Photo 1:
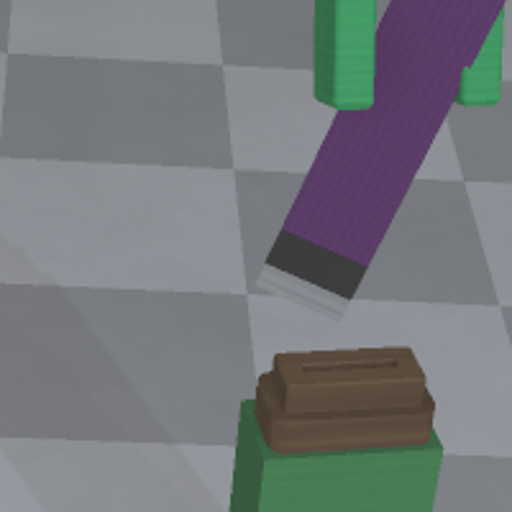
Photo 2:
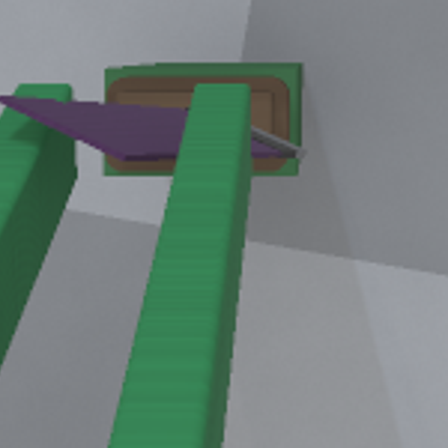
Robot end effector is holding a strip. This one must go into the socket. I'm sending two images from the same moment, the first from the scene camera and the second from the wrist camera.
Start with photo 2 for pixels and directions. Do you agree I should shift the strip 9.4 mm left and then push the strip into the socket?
No. Swing the strip's back end 16.4° right and 4.1° down in the image, pivoting on its tip. Roll it 22.0° counterclockwise, as seen from its back end. Then make that move, and slide it straight in.

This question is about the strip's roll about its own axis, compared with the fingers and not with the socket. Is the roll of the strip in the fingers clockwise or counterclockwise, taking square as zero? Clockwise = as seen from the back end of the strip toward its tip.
Clockwise
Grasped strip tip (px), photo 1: (297, 302)
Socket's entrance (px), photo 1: (350, 365)
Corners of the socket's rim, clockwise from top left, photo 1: (302, 364), (394, 359), (397, 365), (305, 370)
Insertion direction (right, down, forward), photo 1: [-0.08, 0.80, 0.60]
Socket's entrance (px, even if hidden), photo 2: (193, 126)
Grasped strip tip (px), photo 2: (258, 133)
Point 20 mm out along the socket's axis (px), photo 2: (178, 136)
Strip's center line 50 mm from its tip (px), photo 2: (79, 128)
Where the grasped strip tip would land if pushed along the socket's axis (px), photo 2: (262, 127)
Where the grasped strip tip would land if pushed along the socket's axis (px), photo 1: (289, 367)
